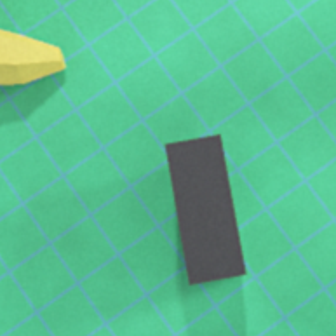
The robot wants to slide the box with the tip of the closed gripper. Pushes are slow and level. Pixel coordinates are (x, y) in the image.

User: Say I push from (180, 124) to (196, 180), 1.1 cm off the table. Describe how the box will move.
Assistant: It slides along with almost no turn.
